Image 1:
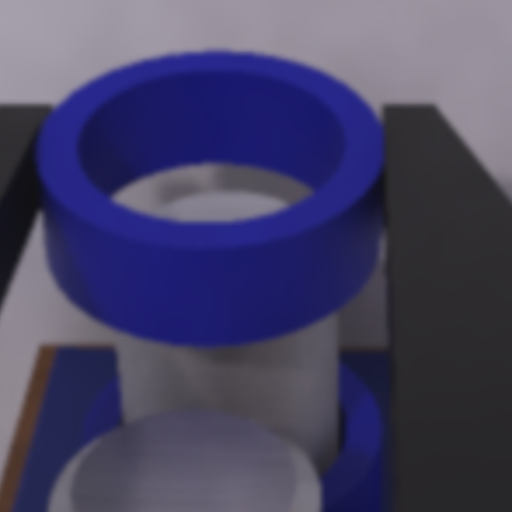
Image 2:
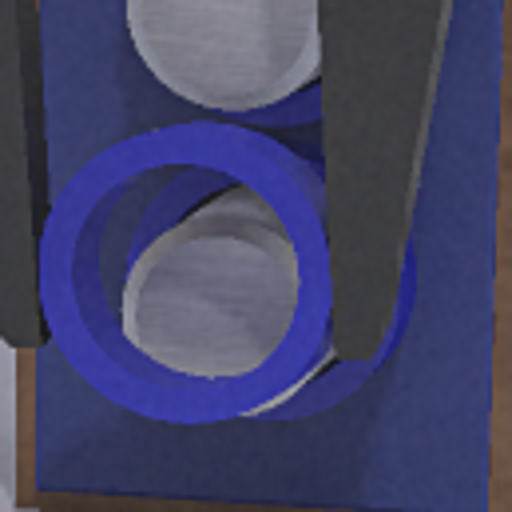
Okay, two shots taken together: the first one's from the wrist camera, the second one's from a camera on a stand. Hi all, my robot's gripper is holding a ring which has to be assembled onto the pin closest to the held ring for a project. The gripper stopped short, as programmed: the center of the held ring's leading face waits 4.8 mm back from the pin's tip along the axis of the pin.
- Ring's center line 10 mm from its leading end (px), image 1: (211, 142)
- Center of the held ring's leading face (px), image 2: (210, 266)
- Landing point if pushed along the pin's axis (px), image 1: (217, 284)
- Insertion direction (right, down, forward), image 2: [-0.05, -0.22, 0.97]
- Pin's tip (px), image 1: (222, 243)
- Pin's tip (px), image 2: (220, 320)
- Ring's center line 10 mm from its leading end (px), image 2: (185, 277)
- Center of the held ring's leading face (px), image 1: (214, 238)
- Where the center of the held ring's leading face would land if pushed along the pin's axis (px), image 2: (220, 259)
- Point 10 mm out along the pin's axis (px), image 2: (198, 337)

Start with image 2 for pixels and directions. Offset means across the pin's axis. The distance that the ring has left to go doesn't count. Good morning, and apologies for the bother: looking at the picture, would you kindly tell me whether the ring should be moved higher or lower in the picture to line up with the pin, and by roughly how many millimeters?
Lower, by 6.2 mm

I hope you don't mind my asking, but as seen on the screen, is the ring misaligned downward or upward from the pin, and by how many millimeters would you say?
Upward, 6.2 mm

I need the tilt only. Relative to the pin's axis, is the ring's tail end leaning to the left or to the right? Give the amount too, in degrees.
1.4 deg left

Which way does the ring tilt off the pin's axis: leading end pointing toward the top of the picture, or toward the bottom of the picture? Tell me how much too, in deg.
2.9 deg down

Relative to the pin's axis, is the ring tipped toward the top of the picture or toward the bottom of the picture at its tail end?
Up

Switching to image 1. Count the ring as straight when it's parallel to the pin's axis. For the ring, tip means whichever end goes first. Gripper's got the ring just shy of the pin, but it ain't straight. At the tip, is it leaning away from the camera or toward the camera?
Away

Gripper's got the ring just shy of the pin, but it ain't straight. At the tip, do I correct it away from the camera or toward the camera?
Toward
